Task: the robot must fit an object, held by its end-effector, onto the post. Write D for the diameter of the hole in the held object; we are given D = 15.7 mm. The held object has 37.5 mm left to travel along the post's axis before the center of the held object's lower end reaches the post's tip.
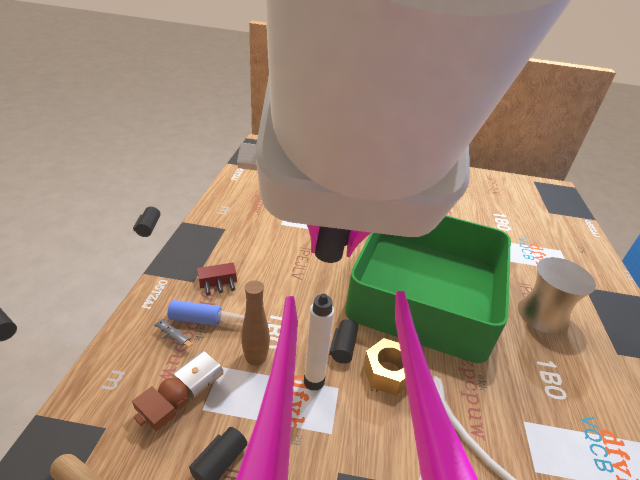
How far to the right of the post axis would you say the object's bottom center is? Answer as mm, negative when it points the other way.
0.1
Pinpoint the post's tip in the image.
(323, 295)
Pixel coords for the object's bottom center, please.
(328, 253)
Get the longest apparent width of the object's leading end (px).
28
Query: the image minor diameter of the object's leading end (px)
18
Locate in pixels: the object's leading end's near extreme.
(327, 263)
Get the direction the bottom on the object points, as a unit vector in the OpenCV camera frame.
[-0.14, 0.79, 0.60]
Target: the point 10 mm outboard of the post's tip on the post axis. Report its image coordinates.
(324, 285)
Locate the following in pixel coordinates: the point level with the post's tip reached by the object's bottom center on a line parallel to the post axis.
(323, 295)
